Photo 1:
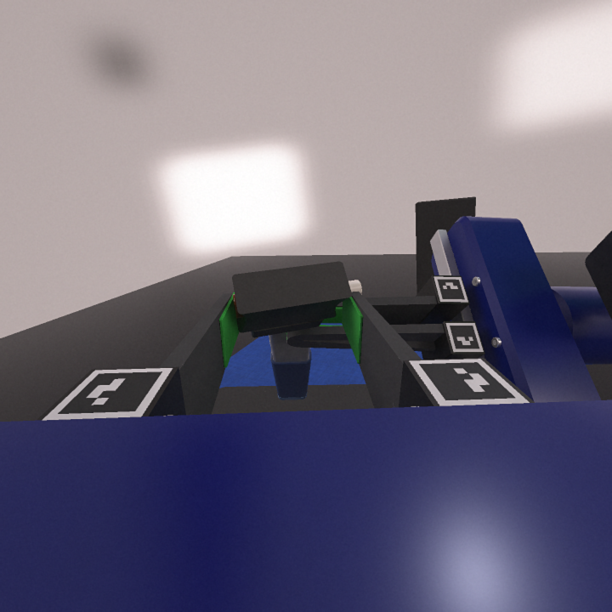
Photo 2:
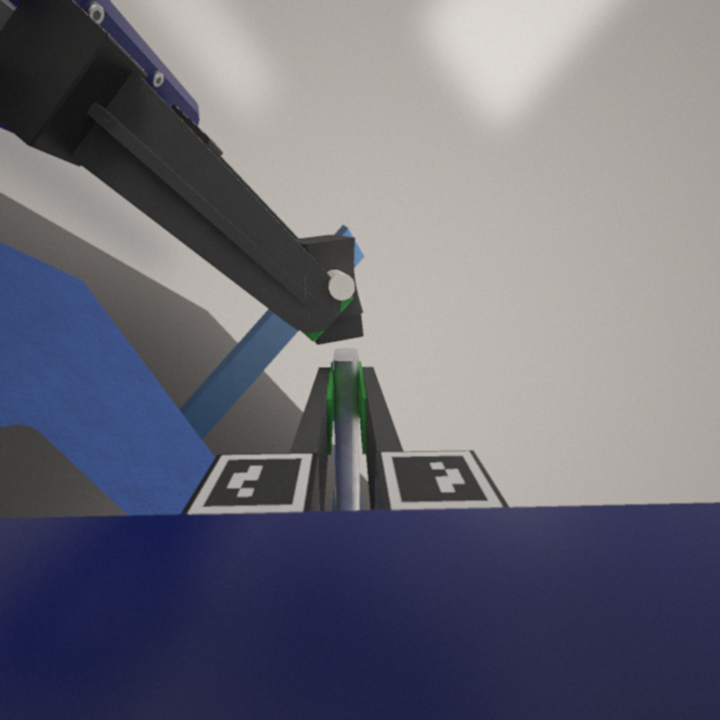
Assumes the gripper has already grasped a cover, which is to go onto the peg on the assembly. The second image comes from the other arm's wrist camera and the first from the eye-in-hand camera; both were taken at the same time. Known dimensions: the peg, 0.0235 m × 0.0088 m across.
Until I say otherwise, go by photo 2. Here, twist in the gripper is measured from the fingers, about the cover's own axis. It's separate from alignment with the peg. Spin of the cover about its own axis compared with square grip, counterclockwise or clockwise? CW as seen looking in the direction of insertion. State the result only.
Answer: counterclockwise
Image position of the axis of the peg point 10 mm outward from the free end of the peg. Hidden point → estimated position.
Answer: (345, 326)
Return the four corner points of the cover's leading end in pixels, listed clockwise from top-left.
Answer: (305, 323), (345, 316), (364, 336), (316, 345)
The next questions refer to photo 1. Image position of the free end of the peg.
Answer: (289, 313)
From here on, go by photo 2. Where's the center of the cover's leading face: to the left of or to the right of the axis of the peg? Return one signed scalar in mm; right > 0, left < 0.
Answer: -4.8
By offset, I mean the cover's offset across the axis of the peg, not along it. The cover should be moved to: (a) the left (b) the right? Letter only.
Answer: b
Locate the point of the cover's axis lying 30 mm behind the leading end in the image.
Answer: (320, 243)
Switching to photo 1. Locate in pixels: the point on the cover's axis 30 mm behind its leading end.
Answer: (292, 288)
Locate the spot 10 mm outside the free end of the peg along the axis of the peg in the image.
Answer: (289, 304)
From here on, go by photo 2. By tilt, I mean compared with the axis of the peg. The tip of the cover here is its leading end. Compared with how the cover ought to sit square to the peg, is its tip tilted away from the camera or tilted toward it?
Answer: Away from the camera
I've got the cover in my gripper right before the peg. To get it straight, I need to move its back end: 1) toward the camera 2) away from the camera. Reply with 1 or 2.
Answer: 2
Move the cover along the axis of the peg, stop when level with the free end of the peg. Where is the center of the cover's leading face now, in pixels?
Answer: (332, 352)
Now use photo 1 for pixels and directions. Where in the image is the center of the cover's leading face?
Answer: (283, 315)
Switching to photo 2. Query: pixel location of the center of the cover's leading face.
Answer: (332, 329)
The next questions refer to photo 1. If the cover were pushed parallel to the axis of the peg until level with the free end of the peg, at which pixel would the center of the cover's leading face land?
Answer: (283, 323)
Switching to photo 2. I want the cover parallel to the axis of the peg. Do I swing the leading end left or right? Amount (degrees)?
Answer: left, 6.8°
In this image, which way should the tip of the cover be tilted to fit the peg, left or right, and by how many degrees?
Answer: Left, 6.8 degrees
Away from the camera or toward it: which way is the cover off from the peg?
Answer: away
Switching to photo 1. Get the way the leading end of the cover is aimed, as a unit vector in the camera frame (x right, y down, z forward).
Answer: [-0.18, 0.36, 0.92]
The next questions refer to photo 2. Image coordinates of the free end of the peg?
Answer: (346, 353)
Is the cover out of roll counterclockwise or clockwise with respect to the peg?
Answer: counterclockwise
